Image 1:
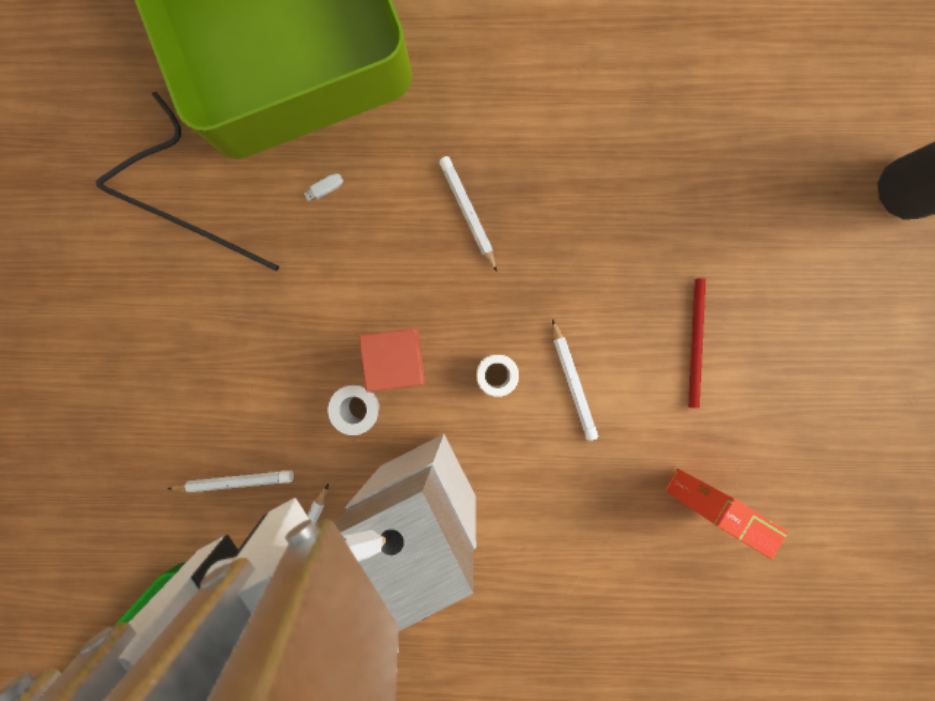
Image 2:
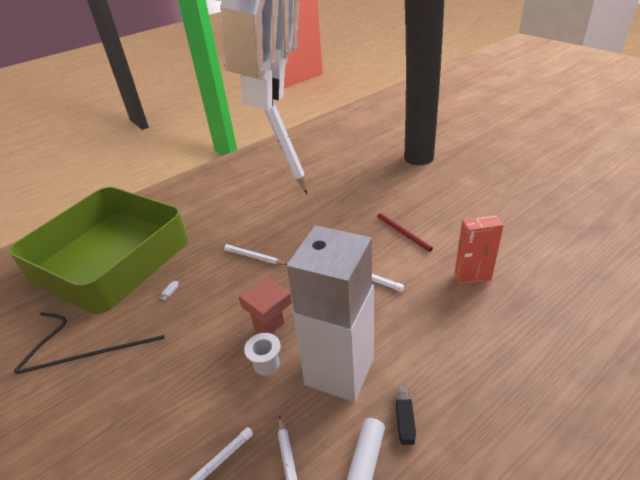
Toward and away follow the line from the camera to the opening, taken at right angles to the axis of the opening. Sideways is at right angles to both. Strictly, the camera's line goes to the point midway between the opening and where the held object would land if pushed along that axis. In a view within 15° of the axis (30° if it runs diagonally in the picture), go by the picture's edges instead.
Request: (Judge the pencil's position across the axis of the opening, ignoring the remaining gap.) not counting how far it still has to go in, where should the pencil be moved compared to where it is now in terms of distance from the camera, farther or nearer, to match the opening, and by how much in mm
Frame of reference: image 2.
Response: nearer, 16.2 mm
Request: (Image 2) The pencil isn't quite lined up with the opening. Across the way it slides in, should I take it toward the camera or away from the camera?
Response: toward
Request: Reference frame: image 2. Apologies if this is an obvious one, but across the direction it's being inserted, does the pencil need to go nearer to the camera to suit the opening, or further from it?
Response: nearer
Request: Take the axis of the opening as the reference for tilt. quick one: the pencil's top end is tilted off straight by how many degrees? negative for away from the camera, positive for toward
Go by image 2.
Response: -8°
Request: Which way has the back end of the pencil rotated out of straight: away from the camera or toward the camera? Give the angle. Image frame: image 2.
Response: Away from the camera, 8°
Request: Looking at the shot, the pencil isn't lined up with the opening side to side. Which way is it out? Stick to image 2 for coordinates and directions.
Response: Left
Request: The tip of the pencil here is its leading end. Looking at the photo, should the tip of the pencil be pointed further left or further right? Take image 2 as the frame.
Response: It should be pointed further left.
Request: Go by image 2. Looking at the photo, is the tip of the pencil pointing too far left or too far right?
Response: It's pointing too far right.
